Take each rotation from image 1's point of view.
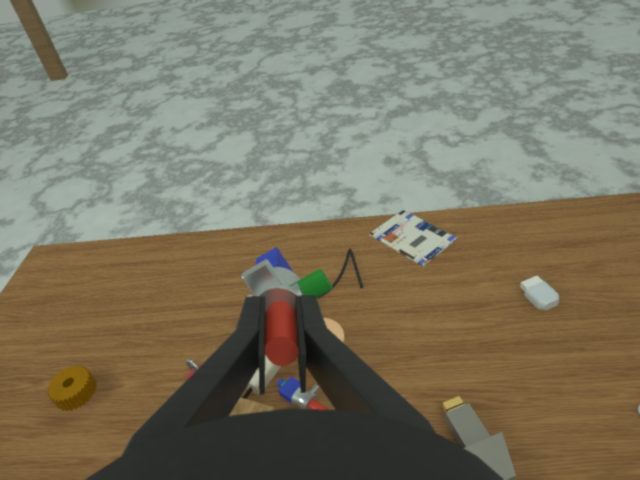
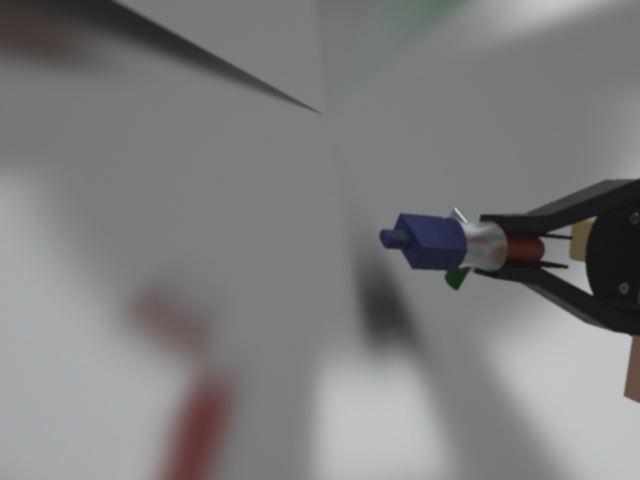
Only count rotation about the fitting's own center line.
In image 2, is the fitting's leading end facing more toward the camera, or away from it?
Toward
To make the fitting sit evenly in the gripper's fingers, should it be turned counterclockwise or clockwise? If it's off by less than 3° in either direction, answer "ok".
Clockwise
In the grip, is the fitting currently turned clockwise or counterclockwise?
Counterclockwise
